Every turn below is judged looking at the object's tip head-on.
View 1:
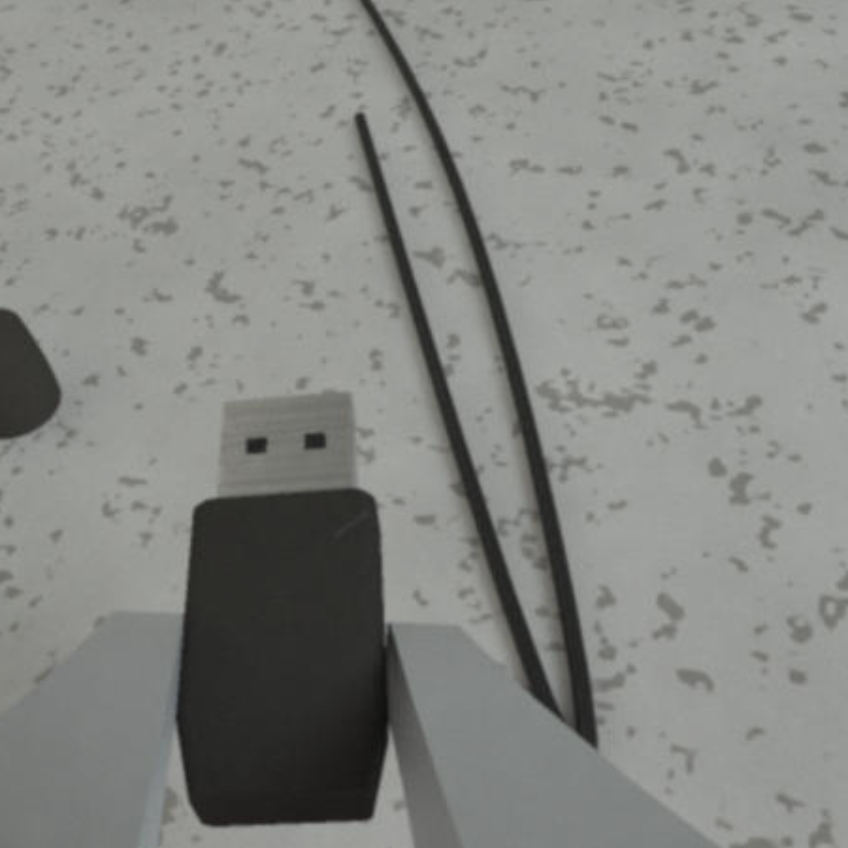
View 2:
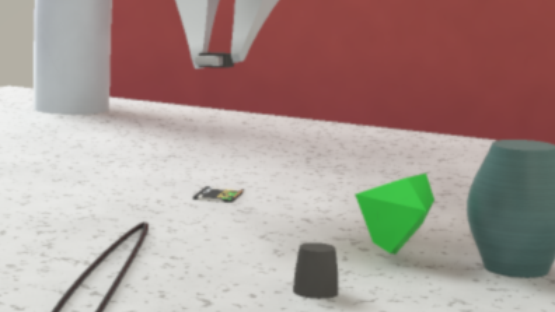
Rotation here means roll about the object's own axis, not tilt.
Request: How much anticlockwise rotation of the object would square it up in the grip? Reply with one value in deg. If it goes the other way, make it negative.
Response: +12
